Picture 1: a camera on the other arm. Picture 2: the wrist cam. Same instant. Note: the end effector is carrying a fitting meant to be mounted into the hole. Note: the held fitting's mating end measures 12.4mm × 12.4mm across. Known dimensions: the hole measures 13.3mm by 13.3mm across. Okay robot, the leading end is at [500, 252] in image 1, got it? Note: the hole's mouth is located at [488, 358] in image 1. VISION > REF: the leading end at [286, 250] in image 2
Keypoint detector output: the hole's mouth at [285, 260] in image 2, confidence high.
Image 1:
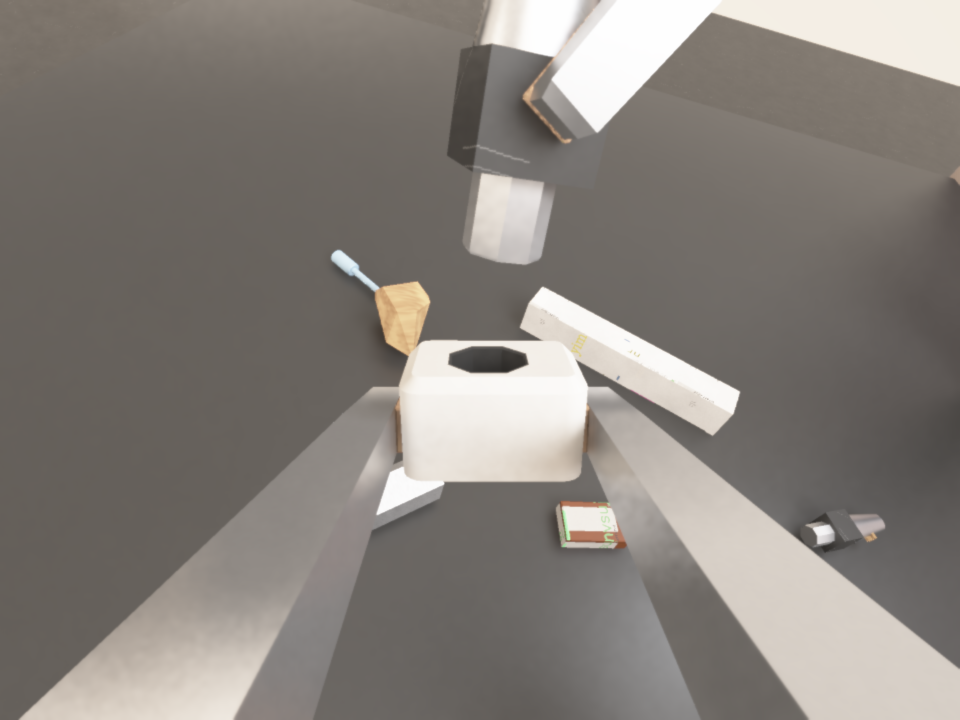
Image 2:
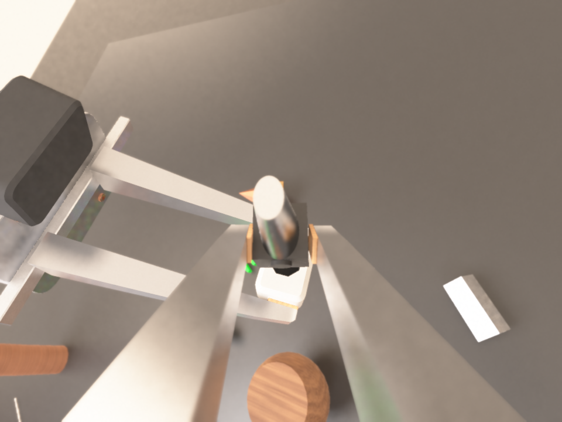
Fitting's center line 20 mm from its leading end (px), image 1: [524, 125]
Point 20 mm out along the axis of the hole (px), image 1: [488, 246]
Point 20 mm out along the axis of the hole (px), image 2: [287, 244]
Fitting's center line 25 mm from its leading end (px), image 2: [280, 233]
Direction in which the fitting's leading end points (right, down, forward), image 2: [0.09, 0.34, 0.94]
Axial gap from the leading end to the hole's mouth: 19.0 mm
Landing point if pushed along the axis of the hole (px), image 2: [284, 264]
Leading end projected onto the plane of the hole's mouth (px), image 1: [499, 358]

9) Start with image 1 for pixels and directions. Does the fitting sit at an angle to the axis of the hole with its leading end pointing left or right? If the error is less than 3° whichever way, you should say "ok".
Left

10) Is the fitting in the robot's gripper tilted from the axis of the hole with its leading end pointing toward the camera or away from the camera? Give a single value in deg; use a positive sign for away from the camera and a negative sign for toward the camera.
+4

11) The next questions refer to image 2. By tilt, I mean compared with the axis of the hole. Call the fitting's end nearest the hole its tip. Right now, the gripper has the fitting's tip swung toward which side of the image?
Right

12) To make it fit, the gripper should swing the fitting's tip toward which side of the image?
Left

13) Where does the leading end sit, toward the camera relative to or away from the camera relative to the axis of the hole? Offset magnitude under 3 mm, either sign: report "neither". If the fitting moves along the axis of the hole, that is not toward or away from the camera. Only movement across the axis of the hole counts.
neither

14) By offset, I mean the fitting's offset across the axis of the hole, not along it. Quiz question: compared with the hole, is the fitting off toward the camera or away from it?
Toward it
